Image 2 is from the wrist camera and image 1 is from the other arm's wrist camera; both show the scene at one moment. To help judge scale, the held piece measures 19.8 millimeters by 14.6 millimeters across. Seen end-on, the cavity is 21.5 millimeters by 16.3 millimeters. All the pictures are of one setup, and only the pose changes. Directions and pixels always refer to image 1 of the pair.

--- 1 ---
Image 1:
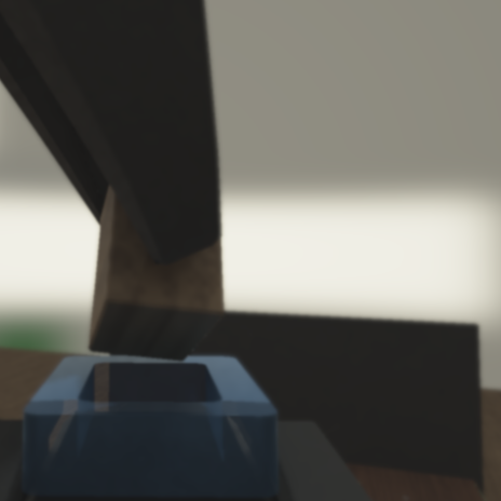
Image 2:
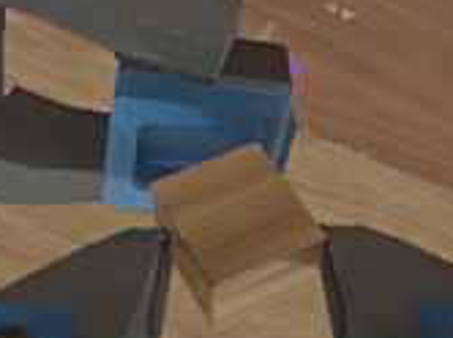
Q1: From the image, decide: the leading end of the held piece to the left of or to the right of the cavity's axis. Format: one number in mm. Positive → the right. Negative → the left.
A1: 0.0
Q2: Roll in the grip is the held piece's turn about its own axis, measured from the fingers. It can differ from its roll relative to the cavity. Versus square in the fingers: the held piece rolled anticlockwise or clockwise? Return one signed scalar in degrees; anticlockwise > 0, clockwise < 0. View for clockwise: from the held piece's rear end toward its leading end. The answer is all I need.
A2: -2
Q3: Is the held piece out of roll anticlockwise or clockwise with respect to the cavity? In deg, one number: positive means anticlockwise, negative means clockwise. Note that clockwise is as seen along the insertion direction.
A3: 11
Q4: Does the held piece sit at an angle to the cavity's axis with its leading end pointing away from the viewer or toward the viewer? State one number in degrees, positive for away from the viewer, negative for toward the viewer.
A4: -28
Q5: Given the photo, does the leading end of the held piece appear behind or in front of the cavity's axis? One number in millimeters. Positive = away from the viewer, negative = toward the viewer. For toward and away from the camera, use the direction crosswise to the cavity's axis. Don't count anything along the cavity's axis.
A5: 1.8

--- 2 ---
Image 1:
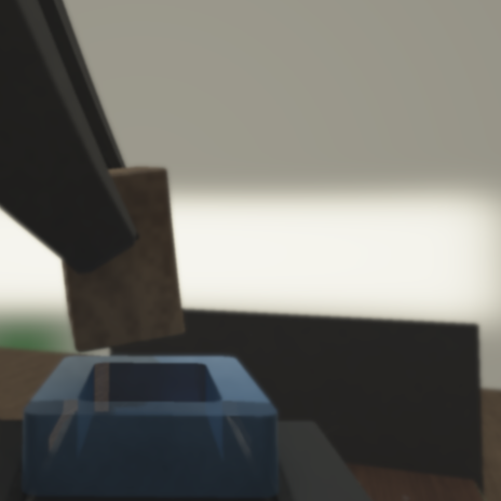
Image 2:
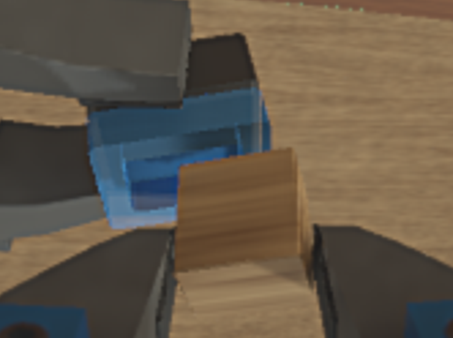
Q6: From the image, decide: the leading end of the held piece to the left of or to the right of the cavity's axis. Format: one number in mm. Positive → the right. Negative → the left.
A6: -4.0
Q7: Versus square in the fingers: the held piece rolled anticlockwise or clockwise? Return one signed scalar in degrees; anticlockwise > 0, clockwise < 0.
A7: 12
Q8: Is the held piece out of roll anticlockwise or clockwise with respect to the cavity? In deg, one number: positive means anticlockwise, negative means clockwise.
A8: 11
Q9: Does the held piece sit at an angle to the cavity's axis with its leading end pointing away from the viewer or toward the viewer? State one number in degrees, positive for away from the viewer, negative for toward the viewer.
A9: 10
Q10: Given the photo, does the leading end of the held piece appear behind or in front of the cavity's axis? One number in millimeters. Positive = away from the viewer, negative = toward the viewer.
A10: 10.0

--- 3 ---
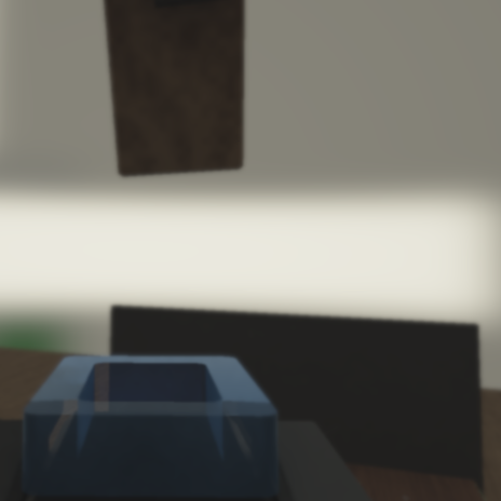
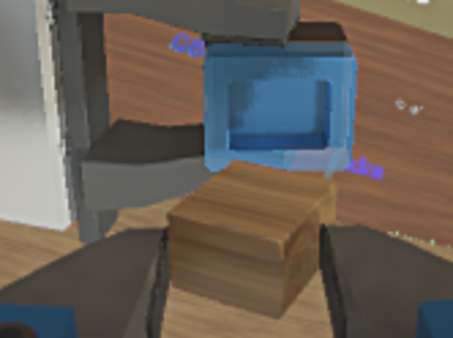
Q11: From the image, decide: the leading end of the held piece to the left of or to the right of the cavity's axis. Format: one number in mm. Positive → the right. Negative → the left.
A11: 3.3
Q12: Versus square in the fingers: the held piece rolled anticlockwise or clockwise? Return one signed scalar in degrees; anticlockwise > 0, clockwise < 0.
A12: -1
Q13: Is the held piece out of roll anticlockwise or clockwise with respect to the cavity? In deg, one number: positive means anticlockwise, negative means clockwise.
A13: 1
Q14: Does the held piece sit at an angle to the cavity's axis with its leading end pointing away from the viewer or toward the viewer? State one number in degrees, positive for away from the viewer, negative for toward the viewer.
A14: 28
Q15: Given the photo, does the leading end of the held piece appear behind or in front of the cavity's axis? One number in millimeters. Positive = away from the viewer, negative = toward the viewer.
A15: -0.7

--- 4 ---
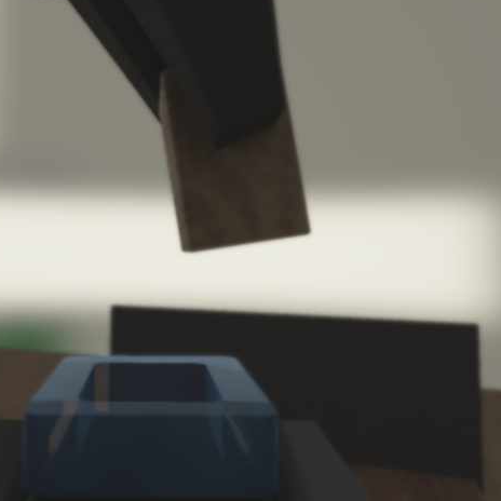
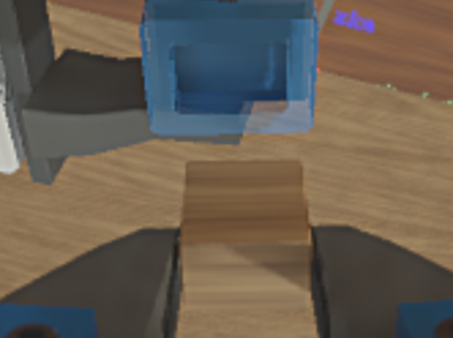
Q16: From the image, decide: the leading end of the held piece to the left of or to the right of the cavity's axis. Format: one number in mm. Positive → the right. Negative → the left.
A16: 11.7
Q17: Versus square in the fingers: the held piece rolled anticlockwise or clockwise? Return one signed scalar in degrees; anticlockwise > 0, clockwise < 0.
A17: 0
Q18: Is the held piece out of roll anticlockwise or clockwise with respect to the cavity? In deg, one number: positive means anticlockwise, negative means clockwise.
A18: 0
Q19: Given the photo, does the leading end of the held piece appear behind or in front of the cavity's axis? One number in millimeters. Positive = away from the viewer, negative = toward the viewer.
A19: 3.2

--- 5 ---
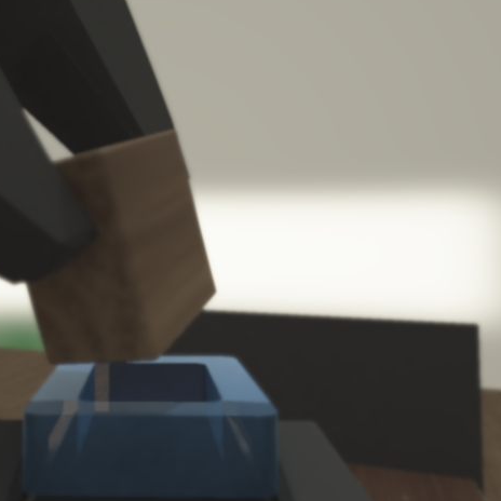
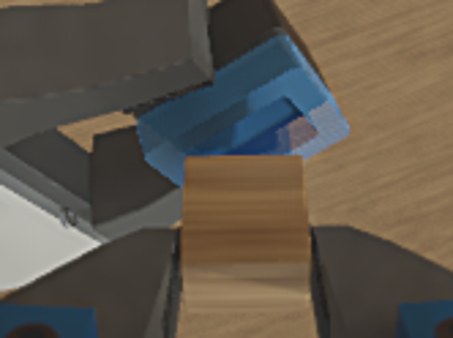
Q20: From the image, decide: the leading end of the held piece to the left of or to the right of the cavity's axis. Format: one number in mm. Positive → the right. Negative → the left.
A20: -1.4
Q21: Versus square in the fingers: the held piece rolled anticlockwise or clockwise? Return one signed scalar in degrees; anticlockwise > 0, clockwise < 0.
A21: 0
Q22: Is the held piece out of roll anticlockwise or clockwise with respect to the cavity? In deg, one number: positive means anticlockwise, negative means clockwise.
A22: -28
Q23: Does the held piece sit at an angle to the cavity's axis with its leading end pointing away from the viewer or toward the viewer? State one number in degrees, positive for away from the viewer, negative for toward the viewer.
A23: 12
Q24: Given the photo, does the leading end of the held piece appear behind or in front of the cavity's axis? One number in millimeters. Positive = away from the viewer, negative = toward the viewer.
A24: -3.5

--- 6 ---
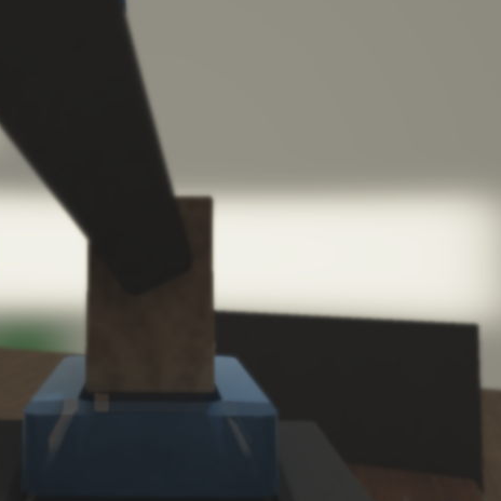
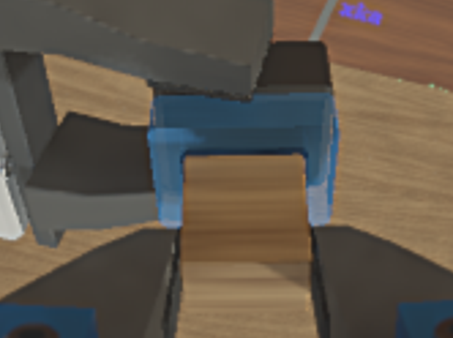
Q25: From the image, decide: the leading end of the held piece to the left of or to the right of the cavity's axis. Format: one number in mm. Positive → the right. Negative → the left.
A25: 0.0
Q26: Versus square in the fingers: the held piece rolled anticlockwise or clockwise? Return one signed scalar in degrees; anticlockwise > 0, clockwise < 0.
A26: 0
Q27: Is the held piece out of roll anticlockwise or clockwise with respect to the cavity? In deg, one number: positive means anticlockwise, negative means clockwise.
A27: 0
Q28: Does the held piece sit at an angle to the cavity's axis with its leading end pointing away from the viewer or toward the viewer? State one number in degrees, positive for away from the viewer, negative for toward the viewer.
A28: 0
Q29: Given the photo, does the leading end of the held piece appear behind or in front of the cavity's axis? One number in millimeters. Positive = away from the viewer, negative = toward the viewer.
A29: 0.0
